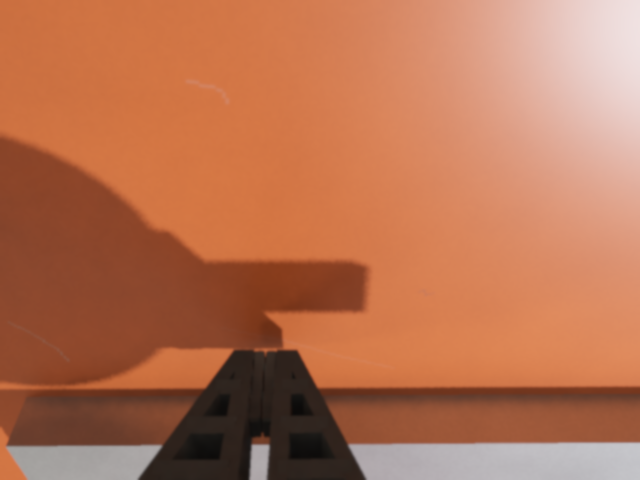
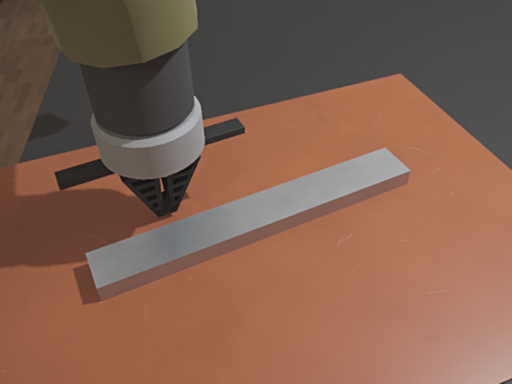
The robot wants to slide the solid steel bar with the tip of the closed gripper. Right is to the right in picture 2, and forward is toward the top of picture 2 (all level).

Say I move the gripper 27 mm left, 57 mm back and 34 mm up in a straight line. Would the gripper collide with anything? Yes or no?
No
